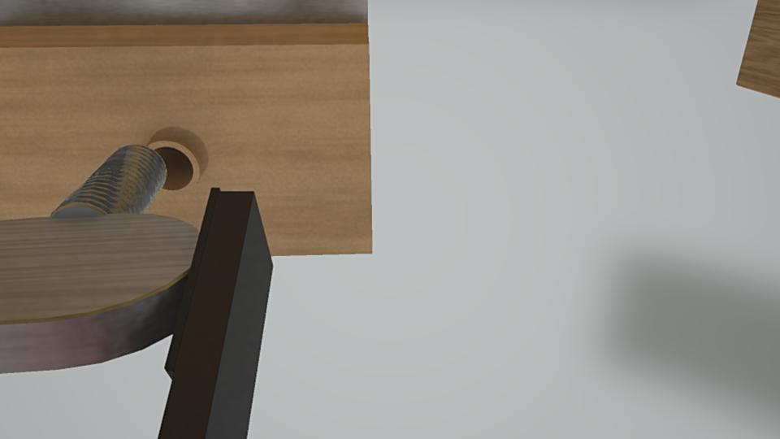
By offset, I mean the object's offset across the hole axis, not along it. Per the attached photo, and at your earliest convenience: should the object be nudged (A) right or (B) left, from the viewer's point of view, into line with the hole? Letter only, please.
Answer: B
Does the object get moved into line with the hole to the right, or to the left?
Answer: left
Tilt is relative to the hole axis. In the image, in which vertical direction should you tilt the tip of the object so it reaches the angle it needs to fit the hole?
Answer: Up
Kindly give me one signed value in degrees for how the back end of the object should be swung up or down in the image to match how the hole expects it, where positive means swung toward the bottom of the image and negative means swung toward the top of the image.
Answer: +3°
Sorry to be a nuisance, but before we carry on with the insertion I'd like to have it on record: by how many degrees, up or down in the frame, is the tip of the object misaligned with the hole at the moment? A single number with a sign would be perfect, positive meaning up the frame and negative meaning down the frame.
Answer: -3°
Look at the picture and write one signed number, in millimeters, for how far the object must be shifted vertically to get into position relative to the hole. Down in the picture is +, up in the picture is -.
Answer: +11.8 mm
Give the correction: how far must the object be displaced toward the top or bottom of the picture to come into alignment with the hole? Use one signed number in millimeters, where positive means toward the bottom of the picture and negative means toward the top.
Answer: +11.8 mm
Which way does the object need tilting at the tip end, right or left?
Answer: Right
